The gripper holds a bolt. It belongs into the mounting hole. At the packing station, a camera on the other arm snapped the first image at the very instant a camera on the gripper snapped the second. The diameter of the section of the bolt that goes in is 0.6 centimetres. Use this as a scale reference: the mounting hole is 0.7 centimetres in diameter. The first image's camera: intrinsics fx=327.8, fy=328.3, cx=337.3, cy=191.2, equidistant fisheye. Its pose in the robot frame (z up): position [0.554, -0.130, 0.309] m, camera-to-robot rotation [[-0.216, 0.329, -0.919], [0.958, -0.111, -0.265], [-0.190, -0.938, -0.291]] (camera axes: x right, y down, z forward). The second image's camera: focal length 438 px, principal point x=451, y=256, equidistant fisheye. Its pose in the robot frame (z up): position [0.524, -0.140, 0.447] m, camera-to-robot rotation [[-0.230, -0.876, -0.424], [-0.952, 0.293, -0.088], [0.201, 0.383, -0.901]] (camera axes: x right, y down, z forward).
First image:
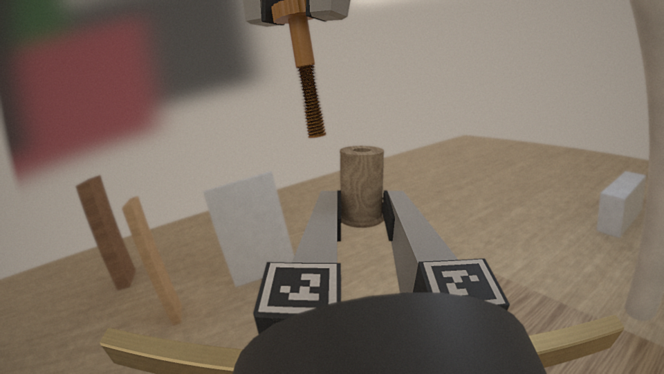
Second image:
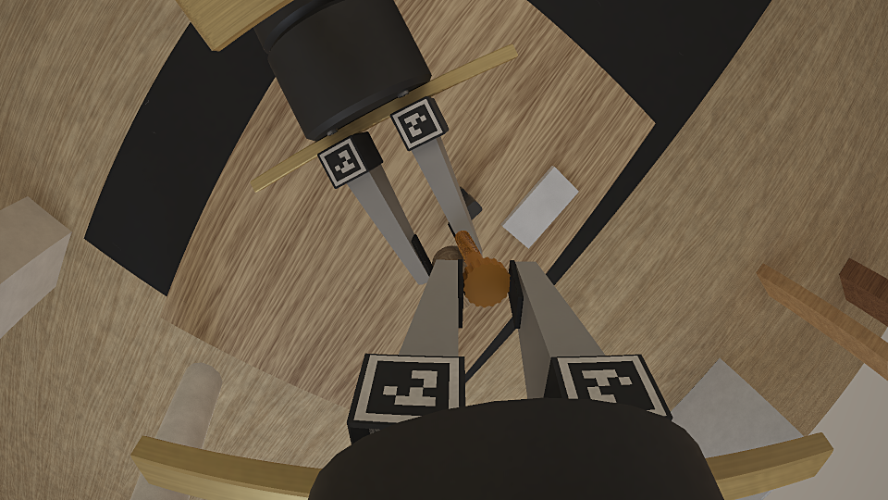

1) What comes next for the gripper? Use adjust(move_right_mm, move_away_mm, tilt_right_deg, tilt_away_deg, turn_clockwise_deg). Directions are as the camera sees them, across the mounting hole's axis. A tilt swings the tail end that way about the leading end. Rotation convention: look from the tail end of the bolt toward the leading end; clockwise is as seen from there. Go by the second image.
adjust(-5.0, 30.1, -8, 2, 0)
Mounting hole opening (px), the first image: x=361, y=150
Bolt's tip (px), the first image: x=317, y=136
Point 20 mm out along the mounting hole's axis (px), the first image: x=362, y=98
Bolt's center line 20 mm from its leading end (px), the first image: x=306, y=70
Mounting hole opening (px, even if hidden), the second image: x=454, y=294
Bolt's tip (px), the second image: x=462, y=237
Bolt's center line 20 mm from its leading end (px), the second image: x=473, y=258
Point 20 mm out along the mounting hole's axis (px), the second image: x=456, y=320
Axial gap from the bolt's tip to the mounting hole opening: 10.2 mm
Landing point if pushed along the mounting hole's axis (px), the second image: x=461, y=227
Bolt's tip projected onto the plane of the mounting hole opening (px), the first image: x=318, y=168
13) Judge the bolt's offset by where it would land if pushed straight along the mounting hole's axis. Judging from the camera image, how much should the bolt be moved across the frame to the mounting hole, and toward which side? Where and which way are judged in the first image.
15.1 mm toward the right
